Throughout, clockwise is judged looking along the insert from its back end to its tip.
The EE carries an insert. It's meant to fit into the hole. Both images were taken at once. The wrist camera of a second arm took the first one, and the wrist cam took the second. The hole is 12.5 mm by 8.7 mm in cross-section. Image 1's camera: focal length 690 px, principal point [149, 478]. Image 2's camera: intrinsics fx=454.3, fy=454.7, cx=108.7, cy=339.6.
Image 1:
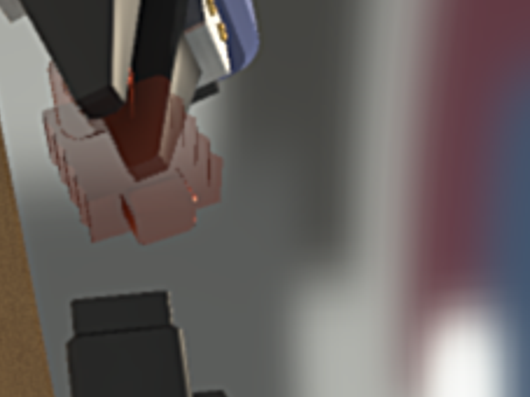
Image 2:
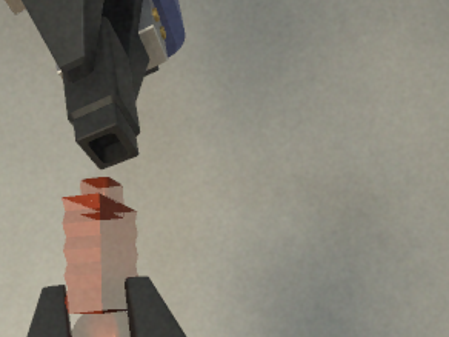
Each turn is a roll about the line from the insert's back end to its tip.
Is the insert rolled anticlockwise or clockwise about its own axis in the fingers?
Anticlockwise
